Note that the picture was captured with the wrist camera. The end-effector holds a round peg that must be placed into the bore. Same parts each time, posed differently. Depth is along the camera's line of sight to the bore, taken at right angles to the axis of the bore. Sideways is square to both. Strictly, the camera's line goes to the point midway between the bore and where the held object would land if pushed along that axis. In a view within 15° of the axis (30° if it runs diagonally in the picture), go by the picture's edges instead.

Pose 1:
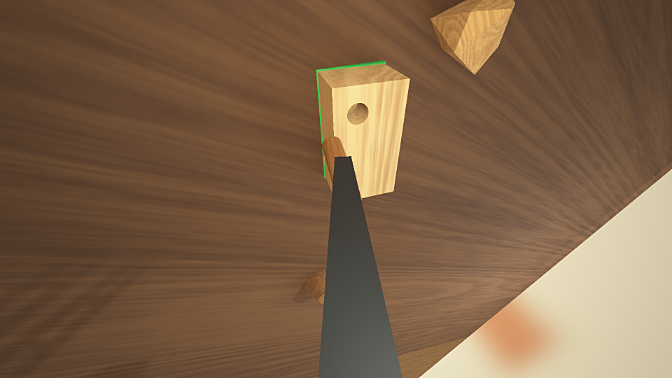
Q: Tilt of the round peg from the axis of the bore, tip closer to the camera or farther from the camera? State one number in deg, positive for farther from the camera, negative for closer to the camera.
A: -4
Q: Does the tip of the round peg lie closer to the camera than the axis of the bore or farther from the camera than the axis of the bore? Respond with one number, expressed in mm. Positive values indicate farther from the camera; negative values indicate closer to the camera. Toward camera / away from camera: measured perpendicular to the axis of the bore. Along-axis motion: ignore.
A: 1
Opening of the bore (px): (358,114)
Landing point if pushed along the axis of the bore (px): (328,138)
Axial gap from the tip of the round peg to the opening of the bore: 5 mm

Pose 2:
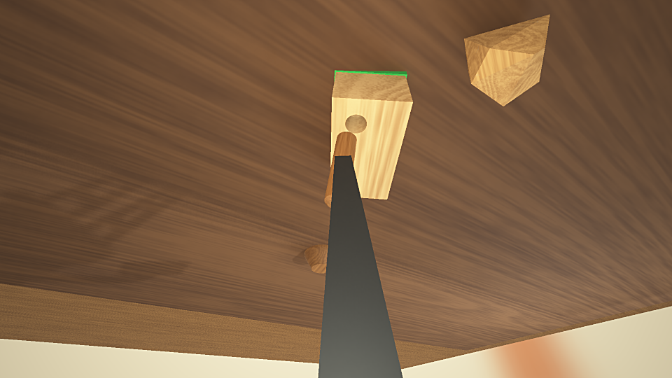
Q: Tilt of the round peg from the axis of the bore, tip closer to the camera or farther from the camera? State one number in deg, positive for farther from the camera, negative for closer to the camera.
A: -6
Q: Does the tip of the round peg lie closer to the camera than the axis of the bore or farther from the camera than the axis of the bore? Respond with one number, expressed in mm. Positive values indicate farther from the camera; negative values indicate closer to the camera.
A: 0
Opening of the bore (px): (355,124)
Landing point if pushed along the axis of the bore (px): (347,124)
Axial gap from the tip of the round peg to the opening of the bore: 12 mm

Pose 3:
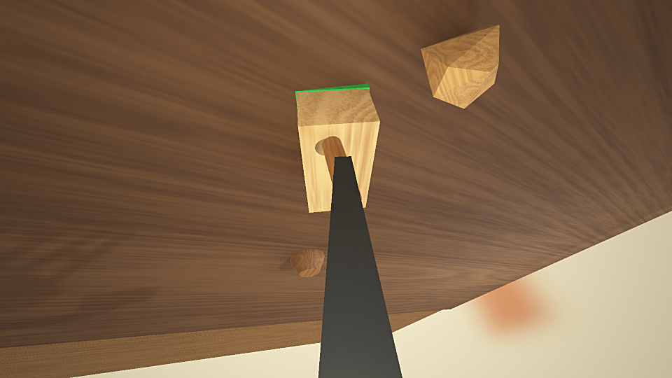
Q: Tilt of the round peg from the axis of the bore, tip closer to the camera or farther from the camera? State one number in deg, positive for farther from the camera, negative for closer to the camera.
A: 3
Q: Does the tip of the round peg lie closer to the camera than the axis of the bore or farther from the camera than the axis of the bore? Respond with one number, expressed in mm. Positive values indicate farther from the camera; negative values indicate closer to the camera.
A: -4
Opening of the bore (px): (326,147)
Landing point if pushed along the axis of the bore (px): (330,141)
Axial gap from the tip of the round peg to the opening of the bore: 1 mm

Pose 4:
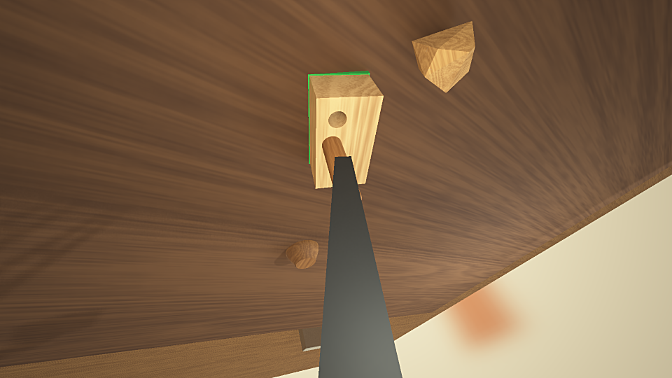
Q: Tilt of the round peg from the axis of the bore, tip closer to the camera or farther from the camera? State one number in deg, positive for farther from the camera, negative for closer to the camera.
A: 0
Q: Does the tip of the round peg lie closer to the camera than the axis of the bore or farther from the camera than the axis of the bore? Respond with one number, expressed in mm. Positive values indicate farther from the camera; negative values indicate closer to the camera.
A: -9
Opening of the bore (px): (337,119)
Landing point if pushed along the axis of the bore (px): (321,112)
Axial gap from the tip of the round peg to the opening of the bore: 30 mm

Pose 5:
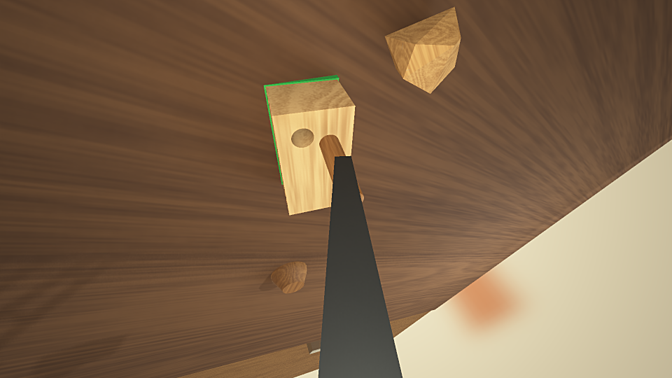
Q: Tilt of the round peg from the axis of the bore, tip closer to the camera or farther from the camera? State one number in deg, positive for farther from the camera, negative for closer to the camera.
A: -2
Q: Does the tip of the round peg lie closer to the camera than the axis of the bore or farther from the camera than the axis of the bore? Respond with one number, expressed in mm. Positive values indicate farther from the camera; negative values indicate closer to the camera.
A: 4
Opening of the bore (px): (302,138)
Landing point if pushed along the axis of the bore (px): (326,136)
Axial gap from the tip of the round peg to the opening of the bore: 5 mm

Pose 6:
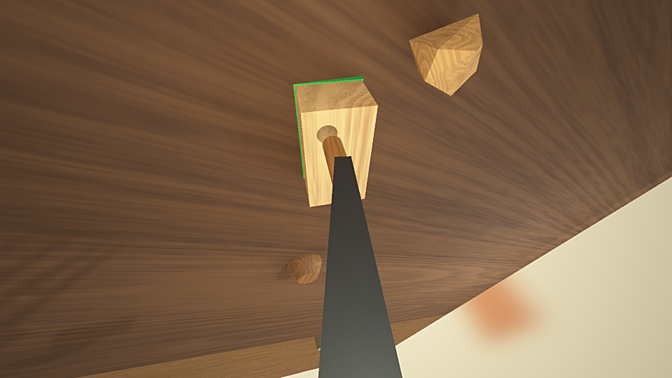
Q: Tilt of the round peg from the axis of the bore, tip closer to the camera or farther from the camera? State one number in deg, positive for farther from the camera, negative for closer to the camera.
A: 0
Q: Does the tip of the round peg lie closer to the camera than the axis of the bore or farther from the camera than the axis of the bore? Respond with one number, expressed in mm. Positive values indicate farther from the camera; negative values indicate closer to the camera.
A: -2
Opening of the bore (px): (327,134)
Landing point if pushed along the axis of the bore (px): (327,130)
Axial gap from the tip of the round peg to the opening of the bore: 10 mm

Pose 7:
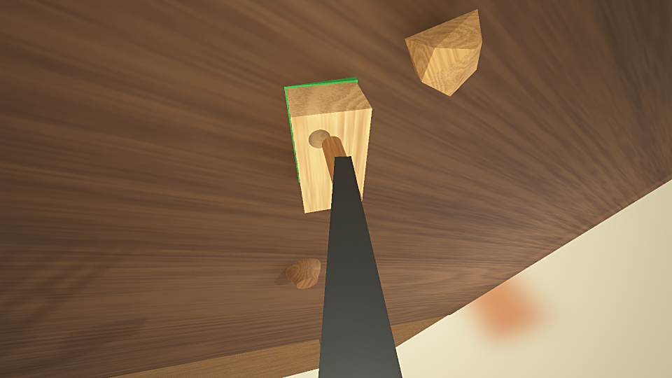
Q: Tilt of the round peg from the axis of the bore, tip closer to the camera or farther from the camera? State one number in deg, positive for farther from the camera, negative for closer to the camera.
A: 0
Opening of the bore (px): (319,139)
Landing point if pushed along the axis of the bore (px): (329,137)
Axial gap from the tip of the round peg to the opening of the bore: 4 mm
